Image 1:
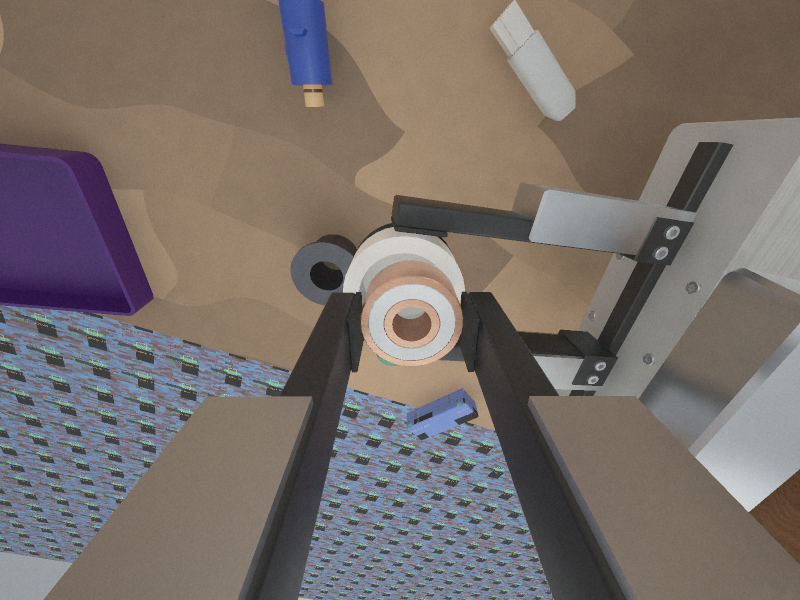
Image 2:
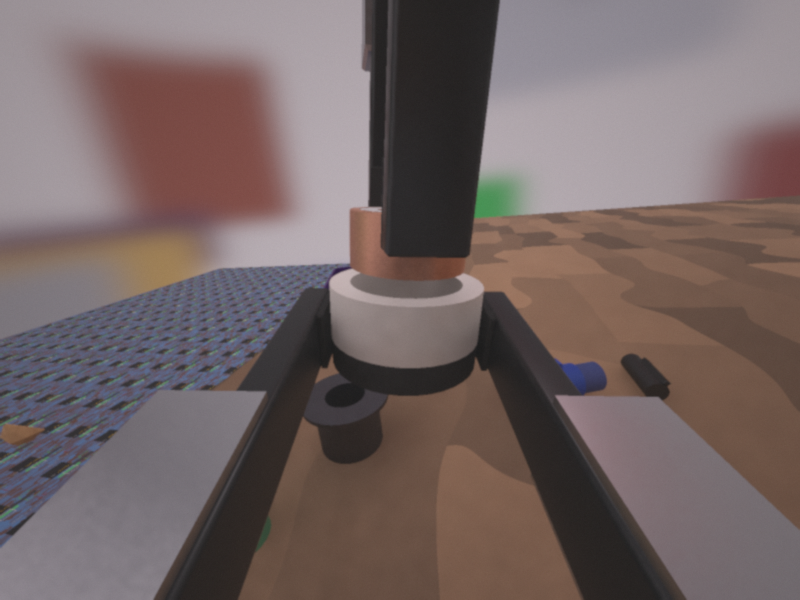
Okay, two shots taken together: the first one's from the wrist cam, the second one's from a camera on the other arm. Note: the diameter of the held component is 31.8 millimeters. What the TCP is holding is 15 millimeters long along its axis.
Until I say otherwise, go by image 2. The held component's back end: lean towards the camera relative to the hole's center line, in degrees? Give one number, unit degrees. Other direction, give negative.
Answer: 0
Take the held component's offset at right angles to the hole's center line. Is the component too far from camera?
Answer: No
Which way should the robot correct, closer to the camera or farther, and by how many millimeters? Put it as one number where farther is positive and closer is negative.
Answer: +2.3 mm
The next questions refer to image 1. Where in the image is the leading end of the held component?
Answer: [410, 303]
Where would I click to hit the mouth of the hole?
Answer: [403, 296]
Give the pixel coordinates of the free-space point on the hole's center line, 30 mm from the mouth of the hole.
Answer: [404, 342]
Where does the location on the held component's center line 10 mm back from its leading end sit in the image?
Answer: [411, 317]
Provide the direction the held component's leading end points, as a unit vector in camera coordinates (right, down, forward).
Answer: [0.00, -0.42, 0.91]
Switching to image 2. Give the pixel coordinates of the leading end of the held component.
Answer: [407, 265]
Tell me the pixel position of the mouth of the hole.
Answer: [406, 280]
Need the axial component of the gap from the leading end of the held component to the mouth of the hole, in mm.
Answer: 5.1 mm
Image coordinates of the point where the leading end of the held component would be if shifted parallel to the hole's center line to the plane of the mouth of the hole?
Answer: [406, 283]
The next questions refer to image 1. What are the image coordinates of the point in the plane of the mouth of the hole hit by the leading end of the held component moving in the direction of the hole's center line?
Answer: [410, 297]
